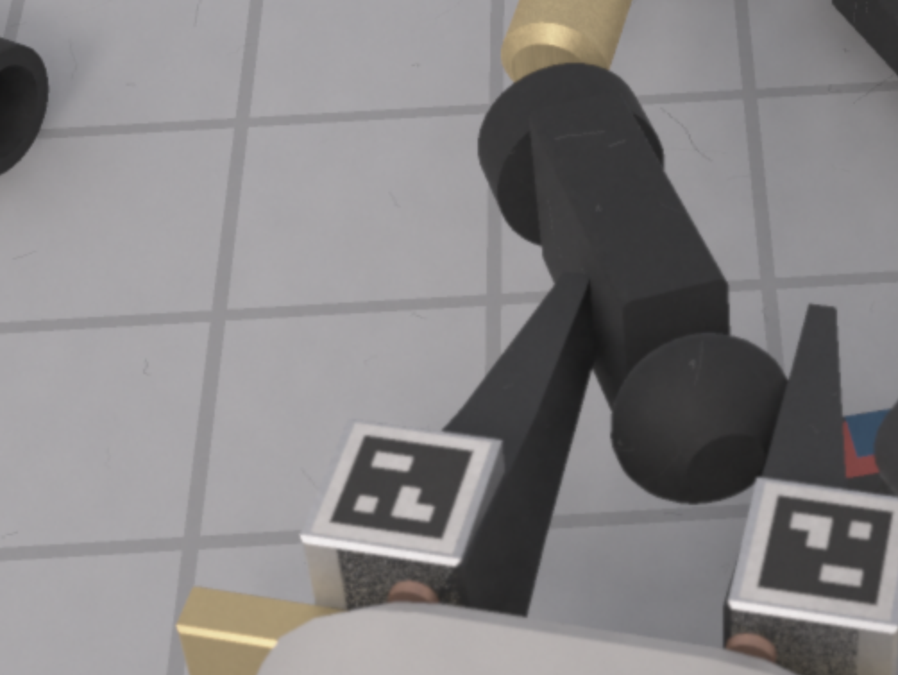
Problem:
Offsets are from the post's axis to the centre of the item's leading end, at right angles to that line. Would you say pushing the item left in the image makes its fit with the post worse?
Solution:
No

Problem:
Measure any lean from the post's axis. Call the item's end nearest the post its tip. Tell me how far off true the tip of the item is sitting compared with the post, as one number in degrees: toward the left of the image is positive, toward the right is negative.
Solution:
26°

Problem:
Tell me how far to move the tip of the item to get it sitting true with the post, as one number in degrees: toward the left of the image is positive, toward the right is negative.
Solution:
-26°

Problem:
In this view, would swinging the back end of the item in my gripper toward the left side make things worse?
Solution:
No

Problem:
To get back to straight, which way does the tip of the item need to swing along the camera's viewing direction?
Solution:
Toward the camera

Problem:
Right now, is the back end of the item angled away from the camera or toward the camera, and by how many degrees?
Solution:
Toward the camera, 19 degrees

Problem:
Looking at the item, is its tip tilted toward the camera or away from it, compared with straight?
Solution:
away

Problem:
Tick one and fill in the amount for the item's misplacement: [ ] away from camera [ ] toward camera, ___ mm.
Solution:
Away from camera, 0.7 mm

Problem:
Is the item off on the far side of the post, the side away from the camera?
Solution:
Yes
